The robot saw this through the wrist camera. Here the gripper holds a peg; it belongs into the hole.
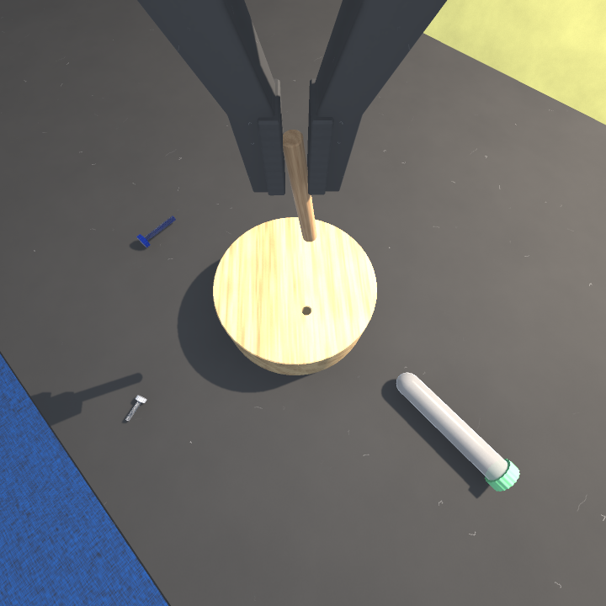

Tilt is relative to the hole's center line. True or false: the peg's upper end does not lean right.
true
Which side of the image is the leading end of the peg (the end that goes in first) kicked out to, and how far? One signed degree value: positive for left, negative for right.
-7°
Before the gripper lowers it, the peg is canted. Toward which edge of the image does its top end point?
Left
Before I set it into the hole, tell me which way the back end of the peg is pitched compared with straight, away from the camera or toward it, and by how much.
Toward the camera by 5°
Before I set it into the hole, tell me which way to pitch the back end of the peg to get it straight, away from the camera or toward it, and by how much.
Away from the camera by 5°
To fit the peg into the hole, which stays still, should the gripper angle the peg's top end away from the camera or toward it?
Angle the top end 5 degrees away from the camera.
